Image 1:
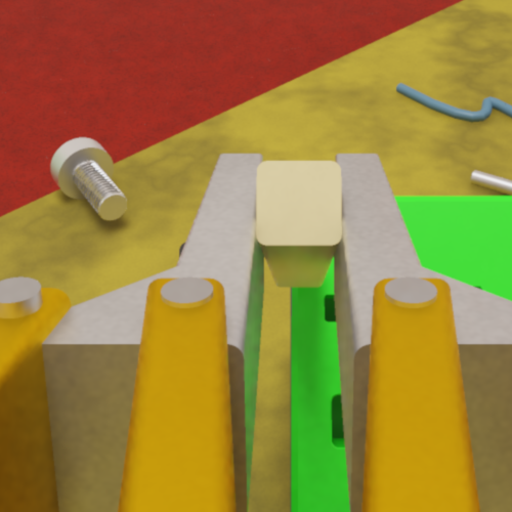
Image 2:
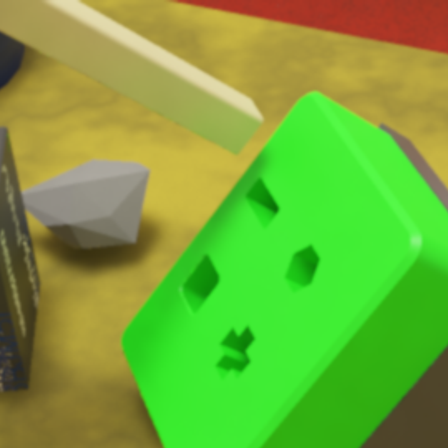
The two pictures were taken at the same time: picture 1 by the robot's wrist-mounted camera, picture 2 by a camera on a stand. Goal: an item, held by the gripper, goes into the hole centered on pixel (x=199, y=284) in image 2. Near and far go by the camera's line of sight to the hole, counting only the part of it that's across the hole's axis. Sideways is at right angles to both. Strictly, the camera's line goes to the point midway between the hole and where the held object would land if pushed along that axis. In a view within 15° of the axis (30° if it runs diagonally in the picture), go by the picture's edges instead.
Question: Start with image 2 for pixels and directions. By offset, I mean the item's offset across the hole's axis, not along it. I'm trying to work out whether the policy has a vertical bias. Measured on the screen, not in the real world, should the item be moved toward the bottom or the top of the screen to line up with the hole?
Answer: Bottom
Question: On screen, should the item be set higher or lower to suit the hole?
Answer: lower
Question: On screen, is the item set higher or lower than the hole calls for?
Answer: higher
